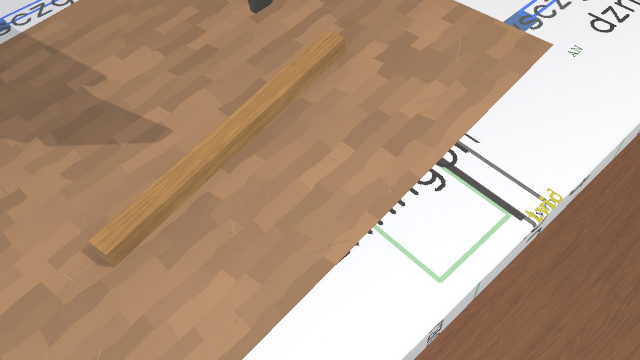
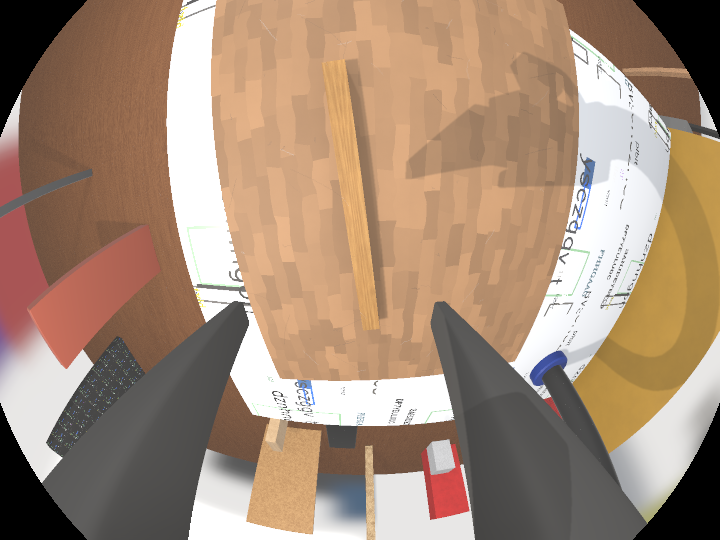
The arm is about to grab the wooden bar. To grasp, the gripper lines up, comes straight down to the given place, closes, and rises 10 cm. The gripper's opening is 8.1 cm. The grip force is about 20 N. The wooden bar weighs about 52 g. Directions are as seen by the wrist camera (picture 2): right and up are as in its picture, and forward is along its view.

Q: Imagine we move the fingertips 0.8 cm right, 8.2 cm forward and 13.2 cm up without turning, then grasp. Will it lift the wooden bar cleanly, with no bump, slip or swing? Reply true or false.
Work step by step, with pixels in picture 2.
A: Open fingertips: [310, 136] and [405, 135]
Their height above the table: 0.8 cm
Way in: clear.
The fingers overlap it by 0.8 cm from their tips.
Width at the pads: 1.9 cm
Once gripped, the pads press on it head-on.
Weight: about 52 g
Center of mass: [355, 210], 6.9 cm horizontally from the middle of where it's gripped
The pads can hold that.
Answer: true
